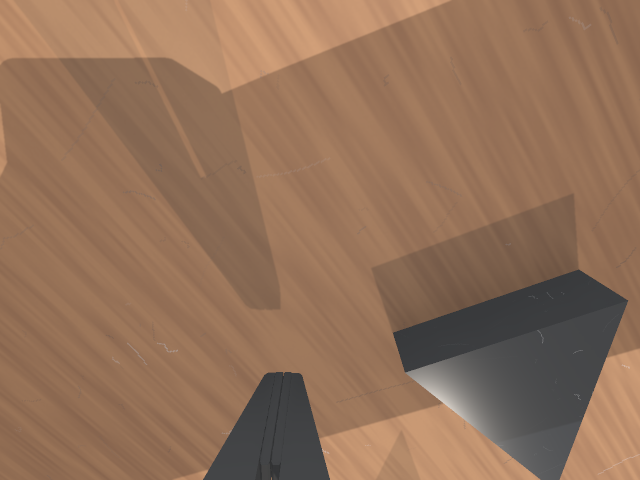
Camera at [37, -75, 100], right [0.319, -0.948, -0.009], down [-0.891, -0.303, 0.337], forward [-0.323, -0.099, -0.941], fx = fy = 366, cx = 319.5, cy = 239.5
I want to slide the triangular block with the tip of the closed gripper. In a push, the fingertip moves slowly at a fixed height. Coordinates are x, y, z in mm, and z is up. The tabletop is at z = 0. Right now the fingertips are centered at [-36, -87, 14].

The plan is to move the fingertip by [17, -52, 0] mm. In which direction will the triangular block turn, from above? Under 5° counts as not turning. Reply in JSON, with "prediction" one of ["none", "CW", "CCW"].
{"prediction": "CW"}
